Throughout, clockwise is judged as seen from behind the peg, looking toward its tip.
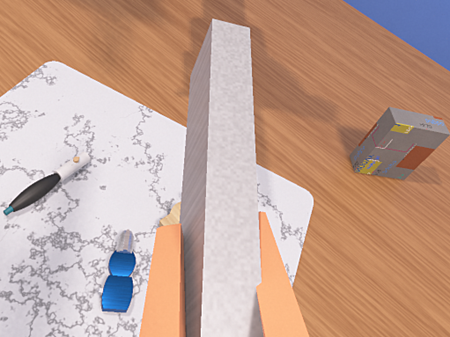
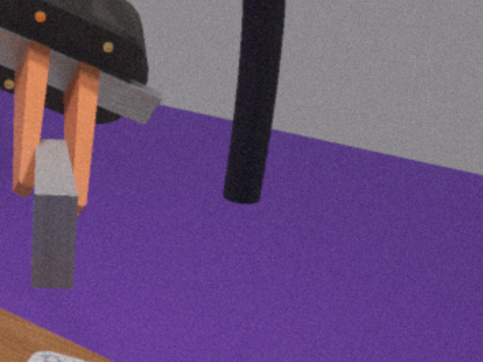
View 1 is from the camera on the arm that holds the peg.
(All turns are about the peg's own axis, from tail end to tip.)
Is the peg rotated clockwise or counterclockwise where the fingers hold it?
Clockwise
